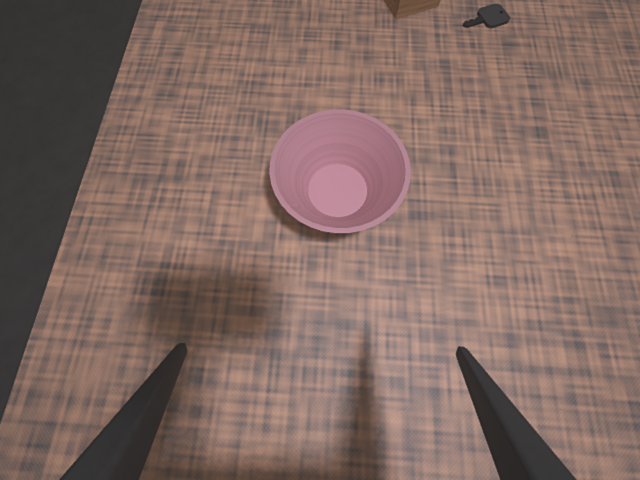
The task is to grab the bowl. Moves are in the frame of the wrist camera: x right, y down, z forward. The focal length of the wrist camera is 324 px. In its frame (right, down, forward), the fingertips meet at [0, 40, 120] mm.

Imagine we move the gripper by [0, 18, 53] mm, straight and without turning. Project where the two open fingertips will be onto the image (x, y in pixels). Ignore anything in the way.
[227, 347] and [414, 350]

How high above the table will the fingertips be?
46 mm

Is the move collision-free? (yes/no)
yes

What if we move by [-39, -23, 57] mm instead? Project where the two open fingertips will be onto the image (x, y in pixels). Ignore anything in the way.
[158, 271] and [340, 273]

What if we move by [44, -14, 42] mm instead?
[309, 291] and [509, 293]
